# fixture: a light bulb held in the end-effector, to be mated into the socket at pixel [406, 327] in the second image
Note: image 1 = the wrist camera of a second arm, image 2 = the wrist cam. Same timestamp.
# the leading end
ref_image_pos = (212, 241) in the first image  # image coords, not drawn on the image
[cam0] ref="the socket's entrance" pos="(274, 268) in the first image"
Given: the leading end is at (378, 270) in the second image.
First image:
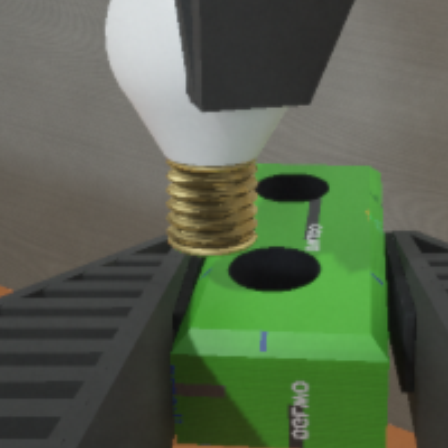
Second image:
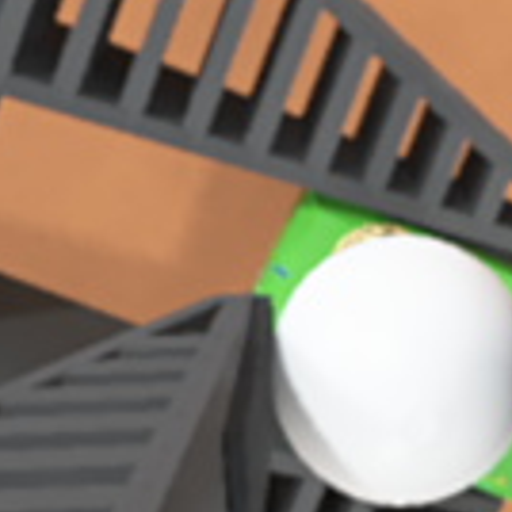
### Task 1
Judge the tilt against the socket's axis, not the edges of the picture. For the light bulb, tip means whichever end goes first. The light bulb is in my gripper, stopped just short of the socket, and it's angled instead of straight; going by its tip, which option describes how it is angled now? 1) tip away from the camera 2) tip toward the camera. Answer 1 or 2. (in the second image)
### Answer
2

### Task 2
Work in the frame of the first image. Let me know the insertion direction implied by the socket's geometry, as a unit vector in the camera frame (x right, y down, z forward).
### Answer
[0.00, 0.94, 0.34]

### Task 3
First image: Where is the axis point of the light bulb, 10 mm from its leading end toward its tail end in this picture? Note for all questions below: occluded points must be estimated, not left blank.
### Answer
(212, 168)

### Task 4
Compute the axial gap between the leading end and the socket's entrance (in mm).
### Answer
7.8

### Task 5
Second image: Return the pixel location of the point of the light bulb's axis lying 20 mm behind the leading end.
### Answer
(395, 339)

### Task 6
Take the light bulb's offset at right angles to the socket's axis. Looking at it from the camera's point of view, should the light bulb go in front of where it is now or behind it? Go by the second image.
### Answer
behind

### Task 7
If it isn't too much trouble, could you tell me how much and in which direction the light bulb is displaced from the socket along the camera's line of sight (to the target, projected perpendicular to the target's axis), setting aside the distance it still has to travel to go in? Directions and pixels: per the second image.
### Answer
9.9 mm toward the camera

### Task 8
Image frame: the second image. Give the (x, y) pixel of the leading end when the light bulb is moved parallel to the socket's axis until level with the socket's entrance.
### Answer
(378, 251)

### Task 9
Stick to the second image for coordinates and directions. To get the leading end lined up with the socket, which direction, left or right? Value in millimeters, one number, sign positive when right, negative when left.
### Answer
3.2

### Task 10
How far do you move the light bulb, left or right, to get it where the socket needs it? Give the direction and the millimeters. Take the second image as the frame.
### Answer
3.2 mm right

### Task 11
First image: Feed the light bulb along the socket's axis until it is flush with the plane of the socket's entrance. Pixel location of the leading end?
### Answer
(214, 293)

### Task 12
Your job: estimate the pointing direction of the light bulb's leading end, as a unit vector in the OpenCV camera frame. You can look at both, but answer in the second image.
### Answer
[-0.16, -0.26, 0.95]

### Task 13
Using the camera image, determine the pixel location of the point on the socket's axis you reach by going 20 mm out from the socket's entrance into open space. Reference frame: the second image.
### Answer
(408, 389)

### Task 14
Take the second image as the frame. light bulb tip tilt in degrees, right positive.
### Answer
-5

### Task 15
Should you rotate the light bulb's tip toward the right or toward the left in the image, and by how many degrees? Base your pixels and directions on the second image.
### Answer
Toward the right, 5°

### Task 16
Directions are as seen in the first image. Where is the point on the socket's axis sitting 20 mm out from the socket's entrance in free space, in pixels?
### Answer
(272, 136)

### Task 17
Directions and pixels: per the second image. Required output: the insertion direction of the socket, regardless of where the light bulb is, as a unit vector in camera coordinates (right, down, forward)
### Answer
[-0.06, -0.20, 0.98]

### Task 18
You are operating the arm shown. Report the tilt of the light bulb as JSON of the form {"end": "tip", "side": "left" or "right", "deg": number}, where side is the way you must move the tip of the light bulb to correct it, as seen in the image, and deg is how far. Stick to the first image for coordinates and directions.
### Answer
{"end": "tip", "side": "right", "deg": 2}
